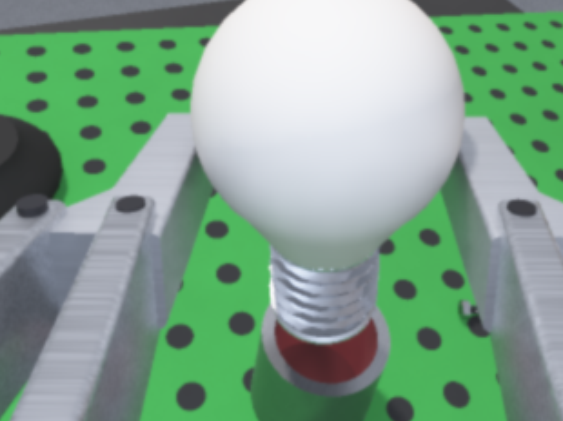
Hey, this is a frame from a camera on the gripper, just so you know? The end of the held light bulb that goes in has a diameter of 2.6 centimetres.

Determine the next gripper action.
Tilt the held light bulb's rear end 9 degrees to the right, pivoting on its bottom. Shift the held light bulb 3 mm to the right and 2 mm further from the camera. Then slide it straight in.
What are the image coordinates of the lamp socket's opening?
(326, 333)
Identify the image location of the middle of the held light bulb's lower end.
(323, 301)
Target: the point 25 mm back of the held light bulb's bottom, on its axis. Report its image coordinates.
(325, 227)
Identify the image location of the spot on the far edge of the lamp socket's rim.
(338, 290)
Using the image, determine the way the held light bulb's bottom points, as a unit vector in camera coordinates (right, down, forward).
[-0.03, 0.84, 0.54]
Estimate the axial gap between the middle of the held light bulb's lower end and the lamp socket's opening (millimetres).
14
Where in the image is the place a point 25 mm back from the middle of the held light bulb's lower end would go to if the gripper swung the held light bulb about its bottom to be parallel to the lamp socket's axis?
(341, 233)
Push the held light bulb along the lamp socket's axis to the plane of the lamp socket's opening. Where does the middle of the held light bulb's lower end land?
(314, 335)
